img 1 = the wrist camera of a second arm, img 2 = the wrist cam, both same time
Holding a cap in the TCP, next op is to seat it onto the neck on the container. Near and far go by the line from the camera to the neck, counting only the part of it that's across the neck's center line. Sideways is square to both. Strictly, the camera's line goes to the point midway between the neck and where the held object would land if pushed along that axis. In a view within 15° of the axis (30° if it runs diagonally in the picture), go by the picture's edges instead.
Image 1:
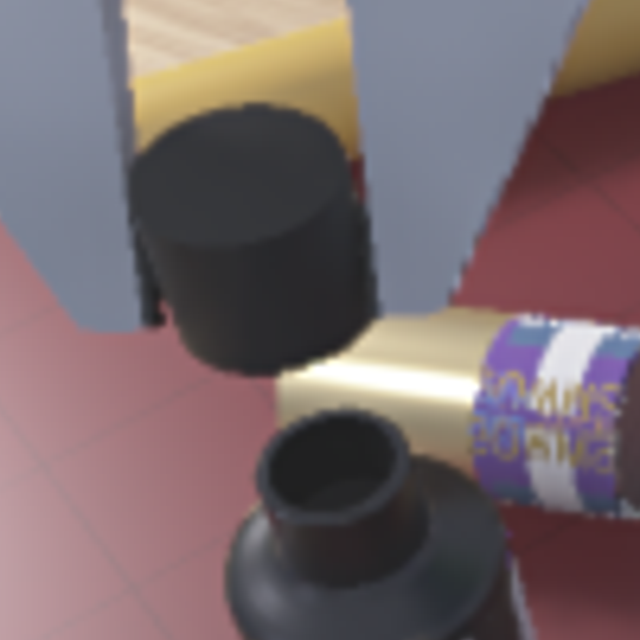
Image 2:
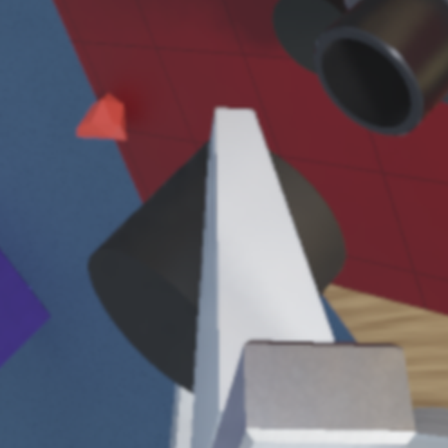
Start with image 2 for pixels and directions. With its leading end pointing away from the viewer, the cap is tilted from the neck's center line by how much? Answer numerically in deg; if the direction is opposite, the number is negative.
+1
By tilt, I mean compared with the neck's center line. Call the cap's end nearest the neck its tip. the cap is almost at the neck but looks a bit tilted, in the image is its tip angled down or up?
its tip is angled up.
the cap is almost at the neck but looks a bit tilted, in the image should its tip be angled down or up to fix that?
its tip should be angled down.
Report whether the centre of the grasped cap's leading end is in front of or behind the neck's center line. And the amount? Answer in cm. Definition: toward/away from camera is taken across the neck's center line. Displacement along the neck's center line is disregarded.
In front, 0.14 cm
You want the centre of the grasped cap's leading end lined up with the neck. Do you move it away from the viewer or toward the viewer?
Away
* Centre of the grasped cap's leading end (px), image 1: [280, 306]
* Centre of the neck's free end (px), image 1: [332, 463]
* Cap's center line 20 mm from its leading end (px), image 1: [241, 186]
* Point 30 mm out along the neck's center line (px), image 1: [278, 312]
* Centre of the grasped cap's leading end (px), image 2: [269, 208]
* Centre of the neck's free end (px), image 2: [365, 83]
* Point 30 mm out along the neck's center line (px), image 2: [239, 207]
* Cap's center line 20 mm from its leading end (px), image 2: [173, 314]
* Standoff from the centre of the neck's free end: 2.76 cm
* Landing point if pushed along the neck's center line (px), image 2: [382, 93]
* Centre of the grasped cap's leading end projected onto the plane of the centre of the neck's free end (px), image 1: [330, 445]
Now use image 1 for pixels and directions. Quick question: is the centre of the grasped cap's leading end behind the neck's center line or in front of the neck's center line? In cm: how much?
Behind, 0.32 cm
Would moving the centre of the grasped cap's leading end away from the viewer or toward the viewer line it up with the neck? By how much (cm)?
Toward, 0.32 cm
